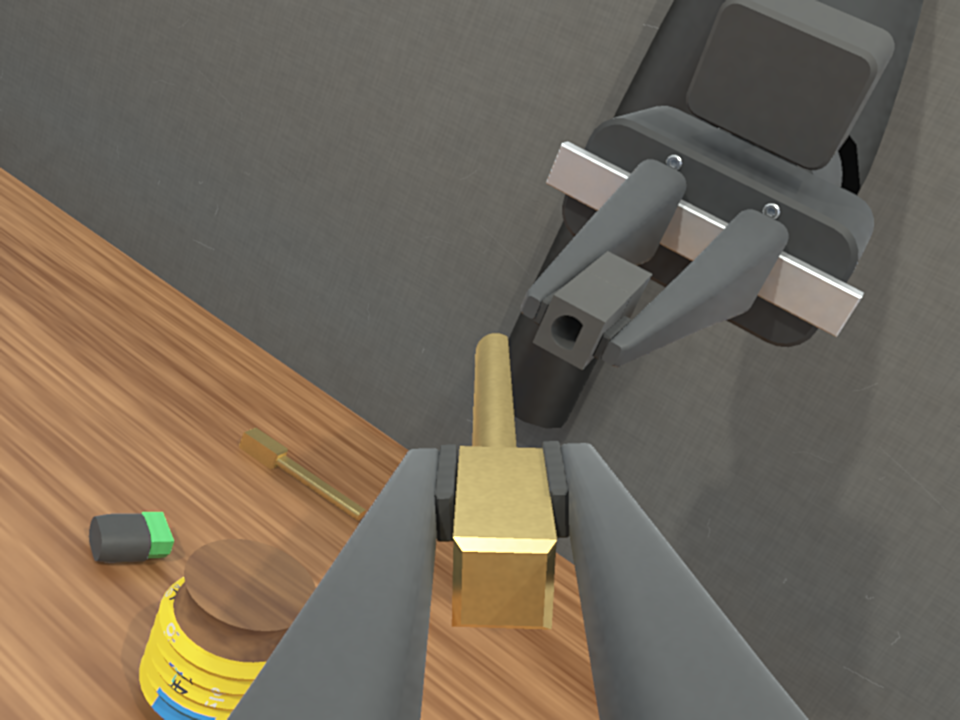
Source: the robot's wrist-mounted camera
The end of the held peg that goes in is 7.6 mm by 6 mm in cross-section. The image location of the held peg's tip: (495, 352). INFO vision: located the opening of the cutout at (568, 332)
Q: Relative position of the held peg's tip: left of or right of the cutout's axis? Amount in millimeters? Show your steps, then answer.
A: Tip at (495, 352), cutout at (568, 332)
Gap along the axis ≈ 26.8 mm
Pushed straight in, it lands at (544, 311)
Its miss has a component of 24.5 px left
Scale that way ≈ 4.38 px/mm
Offset = 24.5 / 4.38 = 5.6 mm
=> left, 5.6 mm
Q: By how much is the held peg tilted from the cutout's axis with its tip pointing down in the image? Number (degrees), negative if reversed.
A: 4
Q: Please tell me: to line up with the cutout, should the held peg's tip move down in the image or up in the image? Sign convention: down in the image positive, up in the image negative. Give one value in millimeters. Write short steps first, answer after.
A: Tip at (495, 352), cutout at (568, 332)
Gap along the axis ≈ 26.8 mm
Pushed straight in, it lands at (544, 311)
Its miss has a component of 17.7 px up in the image
Scale that way ≈ 4.34 px/mm
Offset = 17.7 / 4.34 = 4.1 mm
=> 4.1
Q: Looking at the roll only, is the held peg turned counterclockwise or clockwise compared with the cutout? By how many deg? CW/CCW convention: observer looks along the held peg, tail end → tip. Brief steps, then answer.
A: Across its tip, its midline runs from (480, 351) to (511, 352)
Matched to the cutout, that would run from (481, 346) to (509, 357)
So it's rolled about 21° counterclockwise
=> counterclockwise, 21 degrees
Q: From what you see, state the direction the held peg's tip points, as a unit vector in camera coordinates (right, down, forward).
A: [0.01, -0.29, 0.96]
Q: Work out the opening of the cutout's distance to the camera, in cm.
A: 19.8 cm
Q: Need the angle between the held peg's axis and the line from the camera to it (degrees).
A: 17 degrees
